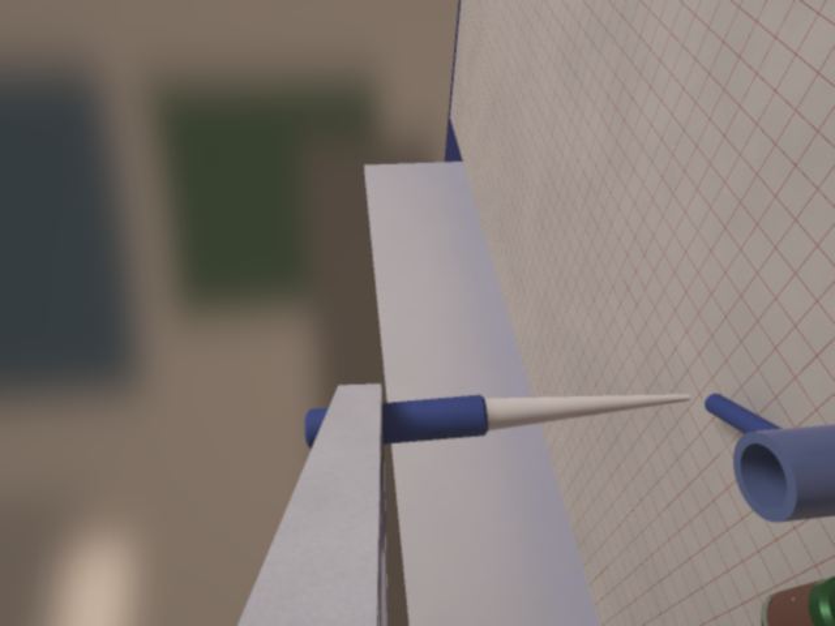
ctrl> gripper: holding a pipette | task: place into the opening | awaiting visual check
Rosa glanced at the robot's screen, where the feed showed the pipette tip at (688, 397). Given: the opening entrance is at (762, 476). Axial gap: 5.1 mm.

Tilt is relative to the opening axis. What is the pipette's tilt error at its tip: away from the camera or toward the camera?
The tip is off by 7° toward the camera.
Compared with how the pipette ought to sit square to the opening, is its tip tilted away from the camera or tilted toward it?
Toward it
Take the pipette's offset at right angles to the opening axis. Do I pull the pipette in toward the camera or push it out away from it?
Pull it in toward the camera, 14 mm.
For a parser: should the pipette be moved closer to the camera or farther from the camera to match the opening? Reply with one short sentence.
It should be moved closer to the camera.
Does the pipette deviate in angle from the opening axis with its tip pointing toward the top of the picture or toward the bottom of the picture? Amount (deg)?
1° down
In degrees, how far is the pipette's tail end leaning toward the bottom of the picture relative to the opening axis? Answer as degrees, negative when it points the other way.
-1
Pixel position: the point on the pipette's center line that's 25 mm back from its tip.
(595, 405)
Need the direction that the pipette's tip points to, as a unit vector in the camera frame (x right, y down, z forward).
[1.00, -0.09, -0.01]
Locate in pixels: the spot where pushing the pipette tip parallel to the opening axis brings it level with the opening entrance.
(706, 396)
